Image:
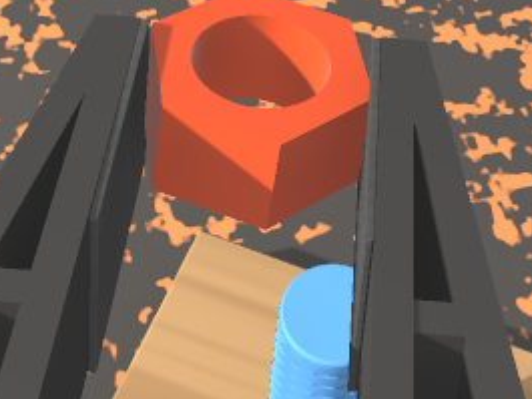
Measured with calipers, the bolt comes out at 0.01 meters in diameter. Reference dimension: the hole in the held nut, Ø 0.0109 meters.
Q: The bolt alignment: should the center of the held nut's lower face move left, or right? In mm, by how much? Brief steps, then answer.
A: Leading end at (248, 144), bolt at (335, 311)
Gap along the axis ≈ 19.6 mm
Pushed straight on, it lands at (234, 289)
Its miss has a component of 102.8 px left
Scale that way ≈ 11.59 px/mm
Offset = 102.8 / 11.59 = 8.9 mm
Answer: right, 8.9 mm
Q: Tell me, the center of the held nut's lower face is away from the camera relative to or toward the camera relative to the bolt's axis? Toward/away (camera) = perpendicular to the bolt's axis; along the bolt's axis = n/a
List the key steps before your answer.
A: Leading end at (248, 144), bolt at (335, 311)
Gap along the axis ≈ 19.6 mm
Pushed straight on, it lands at (234, 289)
Its miss has a component of 11.2 px away from the camera
Scale that way ≈ 10.57 px/mm
Offset = 11.2 / 10.57 = 1.1 mm
Answer: away
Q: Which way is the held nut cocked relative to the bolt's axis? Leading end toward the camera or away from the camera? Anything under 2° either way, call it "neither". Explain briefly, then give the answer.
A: If it were straight, the held nut would be seen about 38° from end-on
It's seen about 48° from end-on
Its tail end leans 48 - 38 = 10° away from the camera, so its leading end points toward the camera
Answer: toward
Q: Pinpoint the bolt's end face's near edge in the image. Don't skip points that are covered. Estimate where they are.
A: (330, 363)
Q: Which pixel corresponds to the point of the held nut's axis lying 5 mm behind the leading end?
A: (255, 95)
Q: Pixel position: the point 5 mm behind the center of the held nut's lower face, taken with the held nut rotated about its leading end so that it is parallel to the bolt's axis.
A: (251, 103)
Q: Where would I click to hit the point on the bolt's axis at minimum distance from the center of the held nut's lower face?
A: (358, 168)
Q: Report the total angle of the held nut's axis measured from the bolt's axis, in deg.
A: 10°
